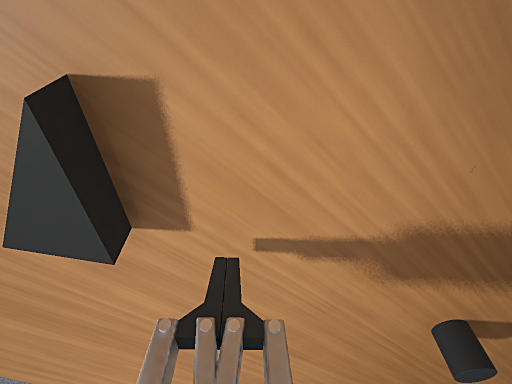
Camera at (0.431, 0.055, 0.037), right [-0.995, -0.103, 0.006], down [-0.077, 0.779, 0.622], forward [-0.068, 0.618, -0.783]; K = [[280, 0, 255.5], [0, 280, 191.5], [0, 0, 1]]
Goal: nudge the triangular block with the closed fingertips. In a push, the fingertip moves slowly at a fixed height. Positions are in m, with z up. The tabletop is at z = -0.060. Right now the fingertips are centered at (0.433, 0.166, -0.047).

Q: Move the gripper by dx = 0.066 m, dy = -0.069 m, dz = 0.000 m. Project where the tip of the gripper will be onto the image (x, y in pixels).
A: (21, 112)

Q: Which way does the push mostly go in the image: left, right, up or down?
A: left

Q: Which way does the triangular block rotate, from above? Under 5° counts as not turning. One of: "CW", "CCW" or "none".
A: CCW

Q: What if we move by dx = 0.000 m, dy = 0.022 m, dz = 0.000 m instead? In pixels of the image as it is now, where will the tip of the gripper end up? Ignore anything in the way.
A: (225, 289)

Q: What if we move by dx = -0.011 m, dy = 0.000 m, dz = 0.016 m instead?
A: (250, 295)

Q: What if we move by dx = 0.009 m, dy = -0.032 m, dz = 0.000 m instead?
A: (208, 213)

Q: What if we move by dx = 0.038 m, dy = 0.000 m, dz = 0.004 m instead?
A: (142, 266)
